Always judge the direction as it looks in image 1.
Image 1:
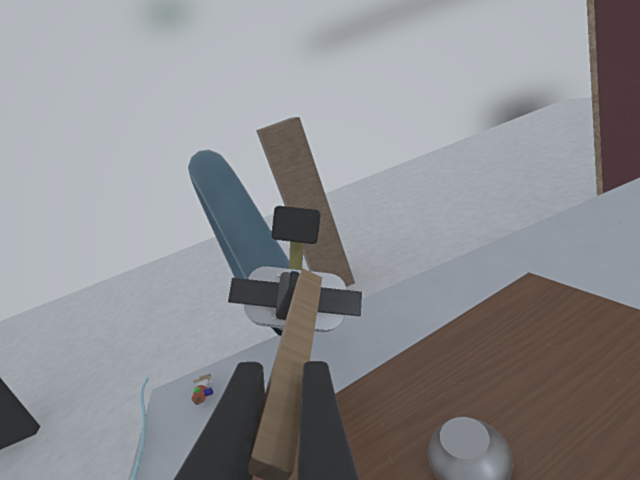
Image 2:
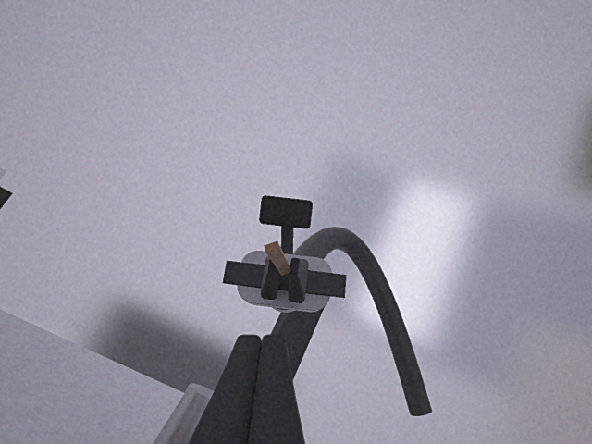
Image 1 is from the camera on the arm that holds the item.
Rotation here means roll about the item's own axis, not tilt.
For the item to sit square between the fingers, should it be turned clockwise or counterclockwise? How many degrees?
25.3 deg counterclockwise
